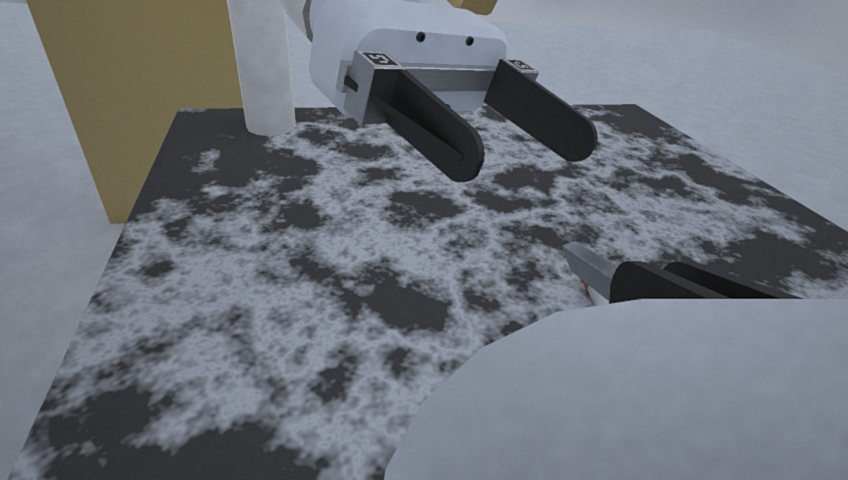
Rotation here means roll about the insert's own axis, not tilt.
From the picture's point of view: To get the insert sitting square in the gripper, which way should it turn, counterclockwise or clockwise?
clockwise
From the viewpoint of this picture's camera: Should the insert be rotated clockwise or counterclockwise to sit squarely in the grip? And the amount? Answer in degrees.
clockwise, 21.4°
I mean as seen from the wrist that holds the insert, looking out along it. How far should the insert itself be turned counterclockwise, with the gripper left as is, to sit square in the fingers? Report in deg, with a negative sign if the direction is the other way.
-21.4
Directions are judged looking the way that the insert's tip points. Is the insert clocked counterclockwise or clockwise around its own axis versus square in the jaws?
counterclockwise
